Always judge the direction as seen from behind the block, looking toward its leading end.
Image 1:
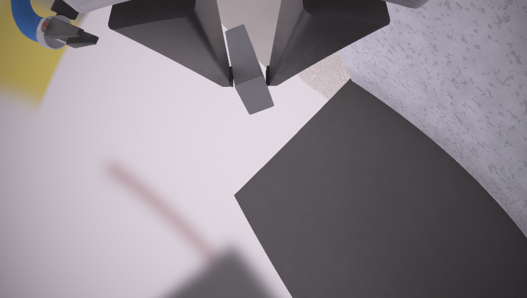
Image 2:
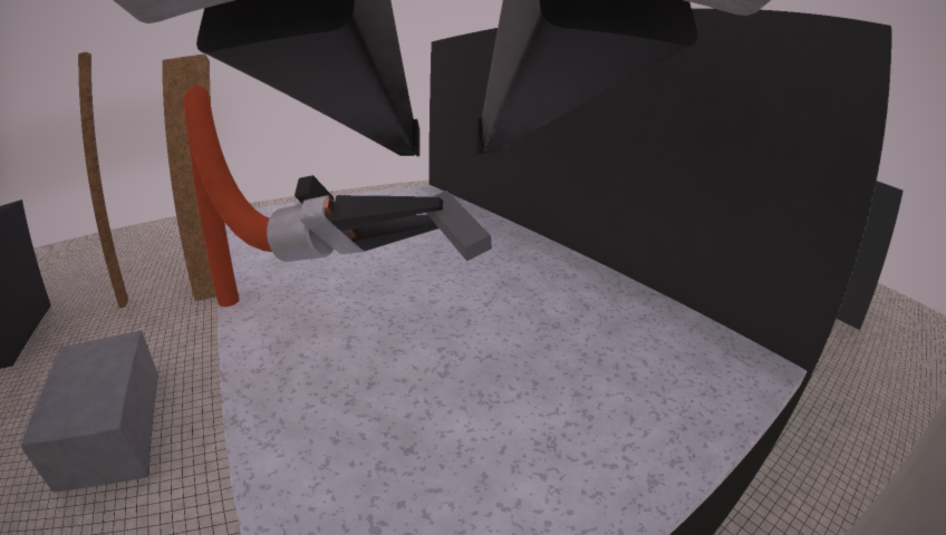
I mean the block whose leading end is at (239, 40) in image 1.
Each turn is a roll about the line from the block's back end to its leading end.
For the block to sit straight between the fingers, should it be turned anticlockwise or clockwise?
Clockwise
